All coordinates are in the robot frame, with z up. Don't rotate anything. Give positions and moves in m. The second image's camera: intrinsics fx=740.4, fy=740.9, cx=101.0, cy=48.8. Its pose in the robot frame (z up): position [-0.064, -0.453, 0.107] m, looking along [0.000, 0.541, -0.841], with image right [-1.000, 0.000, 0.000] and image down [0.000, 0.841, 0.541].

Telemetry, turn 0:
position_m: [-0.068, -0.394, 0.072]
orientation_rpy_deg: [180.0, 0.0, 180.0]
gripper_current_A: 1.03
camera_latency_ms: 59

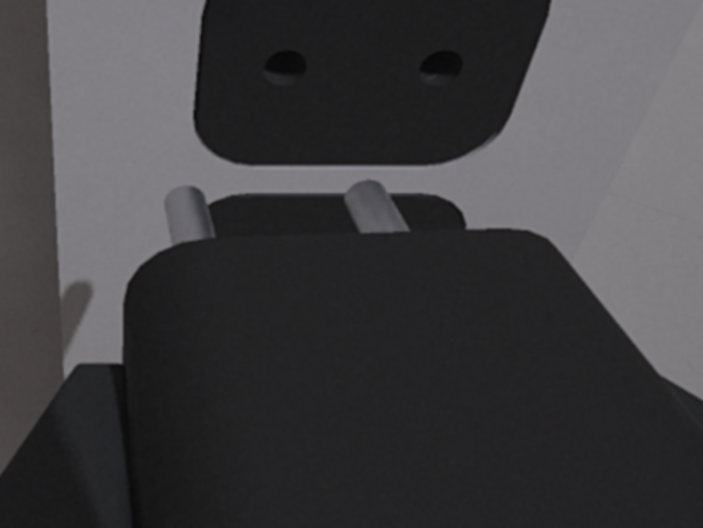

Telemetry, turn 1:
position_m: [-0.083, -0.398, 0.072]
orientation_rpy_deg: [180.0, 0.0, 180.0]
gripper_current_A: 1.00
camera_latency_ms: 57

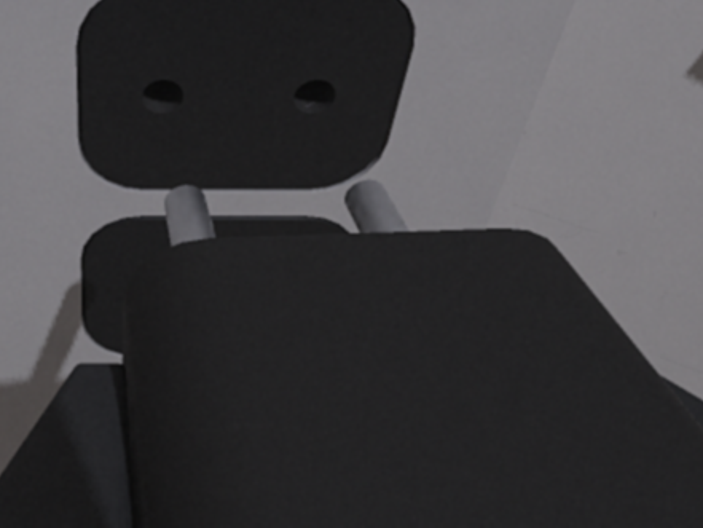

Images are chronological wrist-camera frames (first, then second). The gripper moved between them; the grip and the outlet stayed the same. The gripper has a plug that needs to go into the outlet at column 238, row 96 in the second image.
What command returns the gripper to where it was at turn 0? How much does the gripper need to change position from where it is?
[0.015, 0.004, 0.000]
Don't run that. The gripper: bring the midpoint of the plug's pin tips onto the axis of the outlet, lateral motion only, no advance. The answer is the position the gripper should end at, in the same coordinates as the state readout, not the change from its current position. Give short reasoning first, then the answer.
Now at [-0.083, -0.398, 0.072]
Move by [0.001, 0.000, 0.000]
x: -0.083 + 0.001 = -0.082
y: -0.398 + 0.000 = -0.398
z: 0.072 + 0.000 = 0.072
=> [-0.082, -0.398, 0.072]
